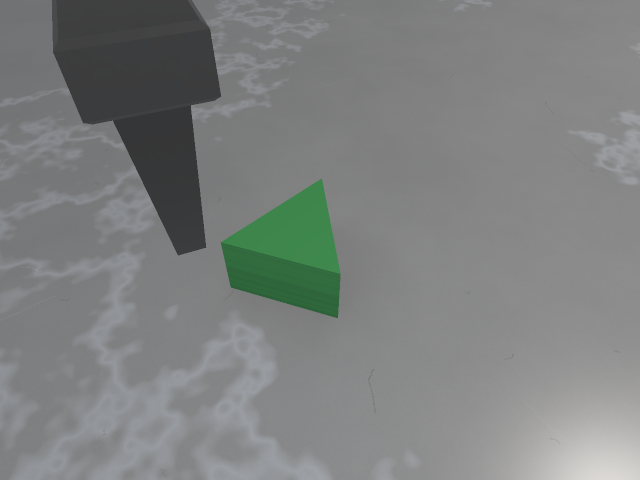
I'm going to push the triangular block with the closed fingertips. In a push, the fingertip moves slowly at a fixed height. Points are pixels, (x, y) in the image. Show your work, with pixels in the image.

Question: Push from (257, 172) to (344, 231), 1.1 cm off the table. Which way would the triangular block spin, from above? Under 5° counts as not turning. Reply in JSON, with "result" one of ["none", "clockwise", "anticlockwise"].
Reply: Center of mass: (296, 251)
Looking along the push, its line passes 2.2 cm left of the center of mass.
Pushing on the left turns it clockwise.
Answer: {"result": "clockwise"}
